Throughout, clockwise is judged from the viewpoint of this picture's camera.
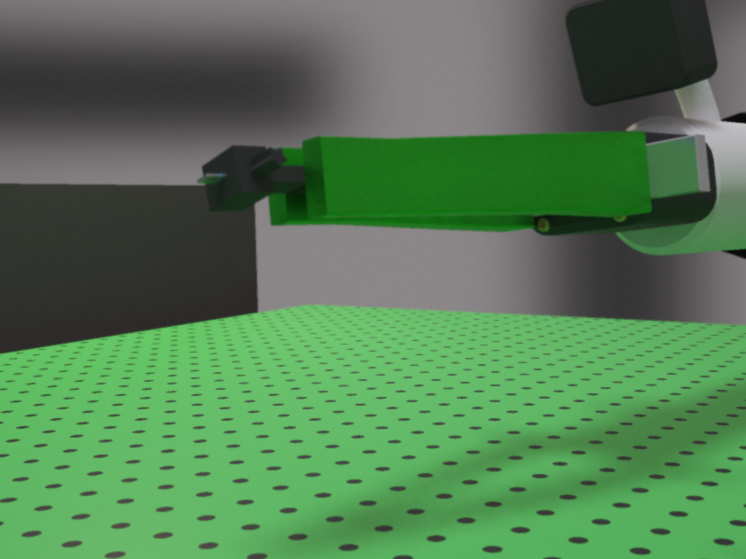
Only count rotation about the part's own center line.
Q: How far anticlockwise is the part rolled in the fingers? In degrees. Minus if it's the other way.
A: 10.8
